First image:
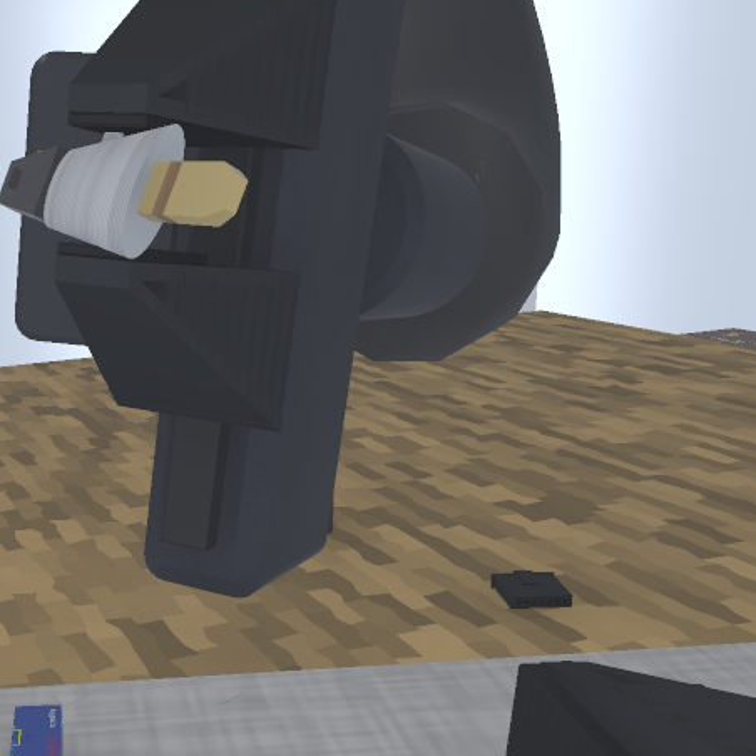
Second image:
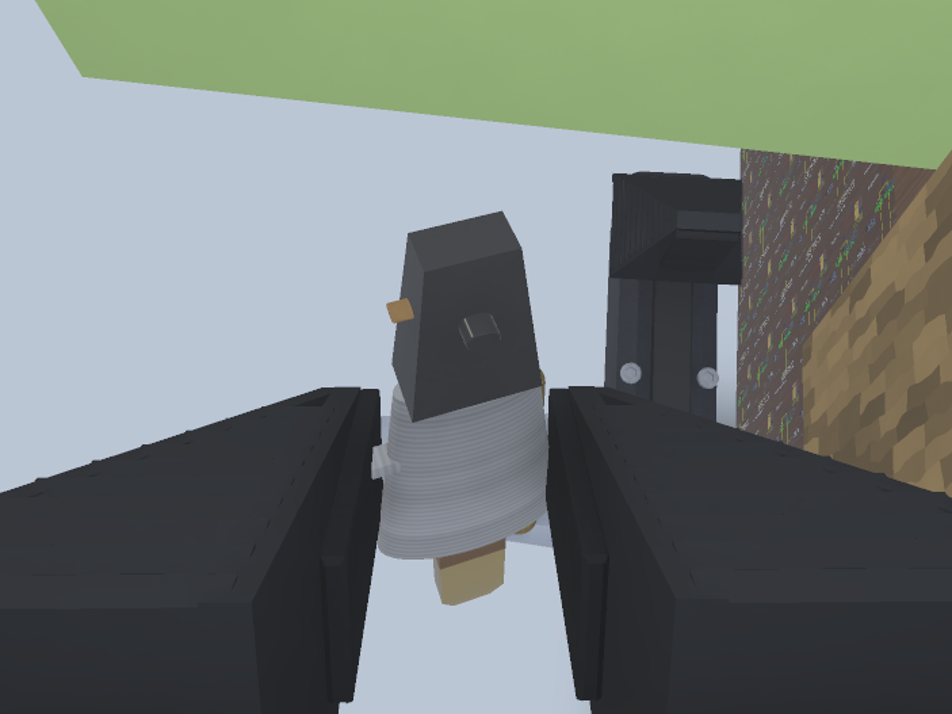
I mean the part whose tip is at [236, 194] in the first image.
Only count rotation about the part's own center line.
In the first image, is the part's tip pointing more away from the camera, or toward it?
Toward

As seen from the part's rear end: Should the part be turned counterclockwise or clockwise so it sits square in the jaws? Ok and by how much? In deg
18.3° clockwise

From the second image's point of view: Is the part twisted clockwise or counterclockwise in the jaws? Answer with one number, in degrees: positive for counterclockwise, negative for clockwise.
18.3
